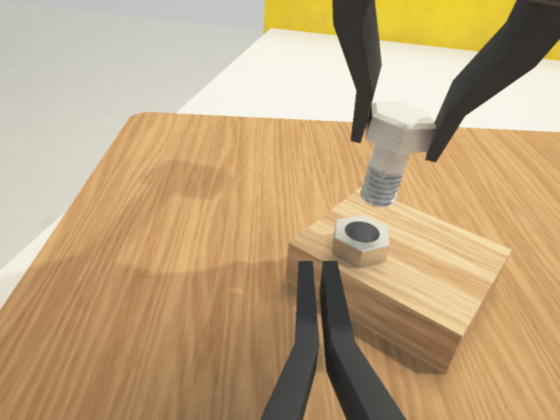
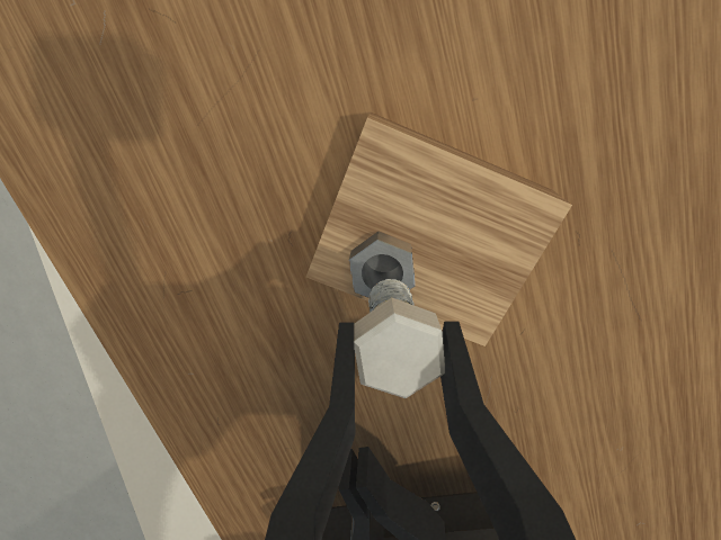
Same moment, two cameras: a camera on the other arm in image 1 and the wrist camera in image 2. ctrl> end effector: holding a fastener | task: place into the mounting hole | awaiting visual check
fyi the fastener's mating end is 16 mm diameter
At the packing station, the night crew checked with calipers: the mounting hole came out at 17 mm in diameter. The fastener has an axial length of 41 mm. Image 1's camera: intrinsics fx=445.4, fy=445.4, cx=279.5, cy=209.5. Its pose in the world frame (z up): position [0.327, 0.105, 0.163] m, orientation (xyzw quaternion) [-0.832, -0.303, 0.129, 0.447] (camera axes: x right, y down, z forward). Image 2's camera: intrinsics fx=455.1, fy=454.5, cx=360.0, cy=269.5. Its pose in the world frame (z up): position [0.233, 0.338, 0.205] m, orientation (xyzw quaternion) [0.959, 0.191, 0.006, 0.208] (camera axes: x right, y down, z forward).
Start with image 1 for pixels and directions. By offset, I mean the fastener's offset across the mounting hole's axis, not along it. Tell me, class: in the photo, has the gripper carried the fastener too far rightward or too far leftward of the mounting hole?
It has carried it too far rightward.
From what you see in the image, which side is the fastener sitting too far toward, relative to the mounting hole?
The right
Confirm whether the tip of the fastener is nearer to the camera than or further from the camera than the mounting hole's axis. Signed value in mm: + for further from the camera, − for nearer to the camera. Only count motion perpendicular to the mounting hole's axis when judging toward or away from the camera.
-0.7
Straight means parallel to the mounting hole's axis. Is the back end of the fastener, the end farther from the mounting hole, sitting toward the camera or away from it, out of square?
Away from it
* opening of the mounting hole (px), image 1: (362, 231)
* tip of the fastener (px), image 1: (376, 198)
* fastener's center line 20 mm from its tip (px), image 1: (389, 159)
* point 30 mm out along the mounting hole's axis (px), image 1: (373, 177)
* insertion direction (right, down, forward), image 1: [-0.06, 0.82, 0.57]
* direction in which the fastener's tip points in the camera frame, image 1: [-0.14, 0.82, 0.56]
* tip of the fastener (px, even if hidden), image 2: (390, 298)
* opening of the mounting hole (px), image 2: (382, 273)
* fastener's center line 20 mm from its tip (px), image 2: (394, 324)
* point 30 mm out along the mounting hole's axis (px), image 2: (380, 308)
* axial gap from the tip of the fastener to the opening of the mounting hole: 20.1 mm
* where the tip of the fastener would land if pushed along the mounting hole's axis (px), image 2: (390, 275)
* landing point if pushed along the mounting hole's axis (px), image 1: (369, 233)
